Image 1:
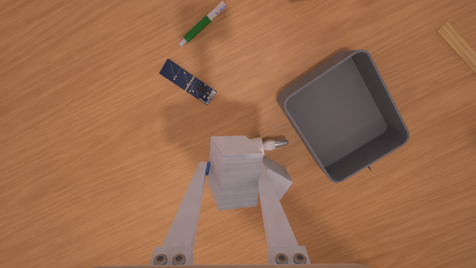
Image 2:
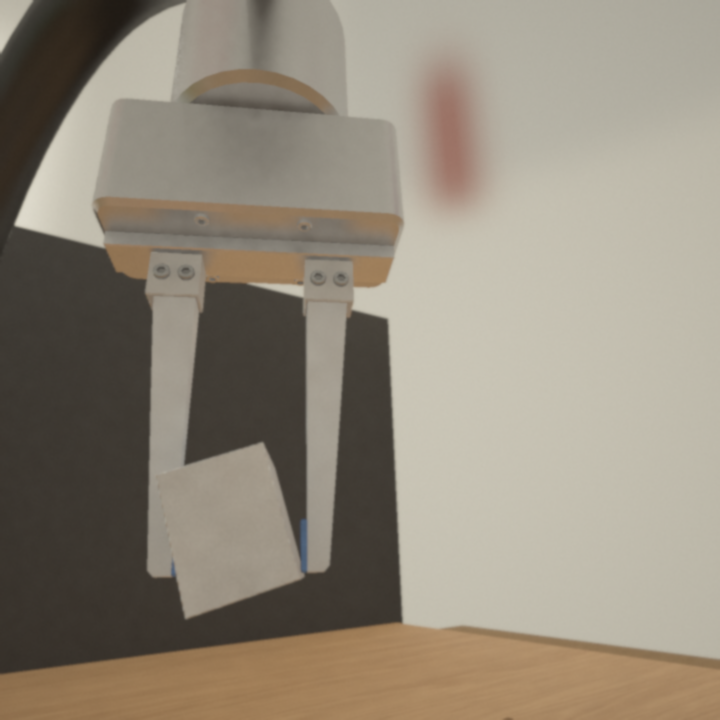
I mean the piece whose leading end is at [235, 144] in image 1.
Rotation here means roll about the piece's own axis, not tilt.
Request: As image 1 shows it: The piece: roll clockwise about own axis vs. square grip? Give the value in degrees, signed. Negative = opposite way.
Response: -16.5

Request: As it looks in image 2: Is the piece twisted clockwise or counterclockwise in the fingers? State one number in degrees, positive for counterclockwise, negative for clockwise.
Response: +16.5

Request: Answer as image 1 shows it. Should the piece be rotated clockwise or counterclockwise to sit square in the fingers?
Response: Clockwise

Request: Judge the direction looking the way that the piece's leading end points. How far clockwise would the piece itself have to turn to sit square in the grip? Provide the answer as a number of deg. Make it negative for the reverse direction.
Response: -16.5

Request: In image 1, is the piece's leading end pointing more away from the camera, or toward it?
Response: Toward
